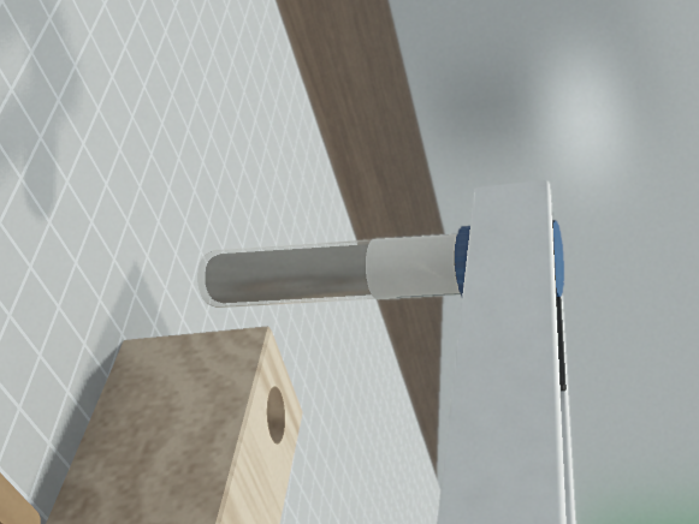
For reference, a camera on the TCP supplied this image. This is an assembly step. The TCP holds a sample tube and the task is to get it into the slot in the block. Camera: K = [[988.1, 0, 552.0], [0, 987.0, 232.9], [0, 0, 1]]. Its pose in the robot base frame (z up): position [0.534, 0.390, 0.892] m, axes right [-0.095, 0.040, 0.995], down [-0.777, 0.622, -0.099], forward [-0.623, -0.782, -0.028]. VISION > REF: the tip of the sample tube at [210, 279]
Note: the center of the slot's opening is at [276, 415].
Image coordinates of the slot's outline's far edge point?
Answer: [285, 412]

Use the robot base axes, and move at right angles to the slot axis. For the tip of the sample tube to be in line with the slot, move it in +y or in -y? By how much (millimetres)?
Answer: -y, 6 mm

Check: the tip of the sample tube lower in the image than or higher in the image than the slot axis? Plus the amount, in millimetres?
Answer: higher, 21 mm

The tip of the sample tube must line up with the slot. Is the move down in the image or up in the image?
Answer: down

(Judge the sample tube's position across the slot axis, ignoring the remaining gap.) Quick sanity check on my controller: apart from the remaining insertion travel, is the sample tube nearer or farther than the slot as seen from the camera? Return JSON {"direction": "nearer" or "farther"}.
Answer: {"direction": "nearer"}

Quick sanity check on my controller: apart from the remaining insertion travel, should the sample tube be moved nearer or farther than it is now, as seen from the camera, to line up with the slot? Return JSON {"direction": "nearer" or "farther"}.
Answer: {"direction": "farther"}

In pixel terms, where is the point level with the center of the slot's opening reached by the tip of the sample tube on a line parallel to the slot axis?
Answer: [199, 280]

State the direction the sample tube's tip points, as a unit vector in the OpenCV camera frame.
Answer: [-0.99, 0.06, 0.16]

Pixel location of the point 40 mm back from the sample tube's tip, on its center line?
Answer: [492, 262]

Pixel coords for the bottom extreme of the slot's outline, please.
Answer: [278, 444]

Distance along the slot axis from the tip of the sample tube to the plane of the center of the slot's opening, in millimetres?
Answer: 2 mm

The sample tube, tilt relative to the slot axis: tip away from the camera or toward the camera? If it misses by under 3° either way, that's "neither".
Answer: away

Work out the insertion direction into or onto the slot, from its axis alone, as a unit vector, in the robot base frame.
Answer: [0.00, 0.00, -1.00]

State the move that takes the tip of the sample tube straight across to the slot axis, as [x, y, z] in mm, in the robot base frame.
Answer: [-35.6, -6.3, 0.0]

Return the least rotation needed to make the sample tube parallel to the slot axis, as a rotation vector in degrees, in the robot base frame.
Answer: [7, -3, 0]

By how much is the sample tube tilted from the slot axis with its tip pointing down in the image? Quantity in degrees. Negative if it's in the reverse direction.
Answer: -3

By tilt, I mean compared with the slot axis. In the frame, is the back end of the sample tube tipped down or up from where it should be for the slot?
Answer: down
